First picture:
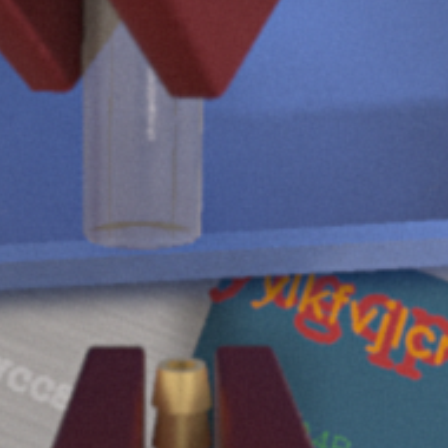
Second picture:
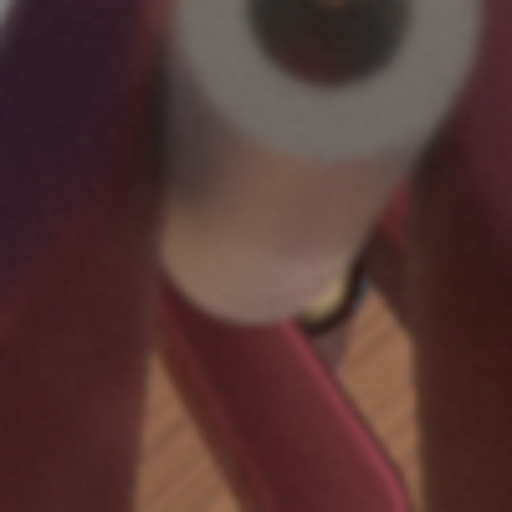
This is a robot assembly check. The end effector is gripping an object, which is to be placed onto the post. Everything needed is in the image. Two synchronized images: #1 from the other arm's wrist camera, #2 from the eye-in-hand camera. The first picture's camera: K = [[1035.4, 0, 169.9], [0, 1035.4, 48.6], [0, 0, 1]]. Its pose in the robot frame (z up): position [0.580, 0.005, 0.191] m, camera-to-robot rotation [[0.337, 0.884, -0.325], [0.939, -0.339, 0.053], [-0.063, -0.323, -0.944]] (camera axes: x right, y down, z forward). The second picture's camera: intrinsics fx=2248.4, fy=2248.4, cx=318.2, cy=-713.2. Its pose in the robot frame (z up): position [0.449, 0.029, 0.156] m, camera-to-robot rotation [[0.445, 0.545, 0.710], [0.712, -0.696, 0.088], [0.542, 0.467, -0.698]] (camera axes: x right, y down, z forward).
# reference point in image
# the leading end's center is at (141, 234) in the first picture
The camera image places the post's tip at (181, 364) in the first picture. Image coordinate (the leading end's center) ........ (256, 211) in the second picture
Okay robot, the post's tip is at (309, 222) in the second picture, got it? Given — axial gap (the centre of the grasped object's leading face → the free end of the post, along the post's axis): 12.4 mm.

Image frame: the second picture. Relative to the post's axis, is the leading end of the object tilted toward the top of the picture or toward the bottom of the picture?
Up
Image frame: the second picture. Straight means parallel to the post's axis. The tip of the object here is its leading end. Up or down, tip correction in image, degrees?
Down 3°
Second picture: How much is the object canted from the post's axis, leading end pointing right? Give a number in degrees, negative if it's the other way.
-3
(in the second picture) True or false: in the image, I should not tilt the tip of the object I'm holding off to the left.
True
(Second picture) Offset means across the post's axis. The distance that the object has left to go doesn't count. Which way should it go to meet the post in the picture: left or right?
Right
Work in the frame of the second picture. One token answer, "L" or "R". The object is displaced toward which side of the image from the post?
L
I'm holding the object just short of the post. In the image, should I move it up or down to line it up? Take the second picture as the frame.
up
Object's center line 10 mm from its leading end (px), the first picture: (142, 131)
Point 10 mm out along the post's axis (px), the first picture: (181, 260)
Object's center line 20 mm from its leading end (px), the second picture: (281, 139)
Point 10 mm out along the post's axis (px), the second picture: (313, 183)
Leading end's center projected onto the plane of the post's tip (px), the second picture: (255, 257)
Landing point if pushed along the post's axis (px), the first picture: (141, 363)
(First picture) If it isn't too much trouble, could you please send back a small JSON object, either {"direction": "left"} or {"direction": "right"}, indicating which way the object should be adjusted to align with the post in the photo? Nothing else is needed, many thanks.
{"direction": "right"}
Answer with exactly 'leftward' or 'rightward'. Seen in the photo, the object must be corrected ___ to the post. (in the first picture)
rightward
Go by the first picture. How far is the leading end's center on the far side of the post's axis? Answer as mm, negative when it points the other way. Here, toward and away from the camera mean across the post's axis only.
0.4
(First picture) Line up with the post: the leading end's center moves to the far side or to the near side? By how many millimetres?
0.4 mm to the near side
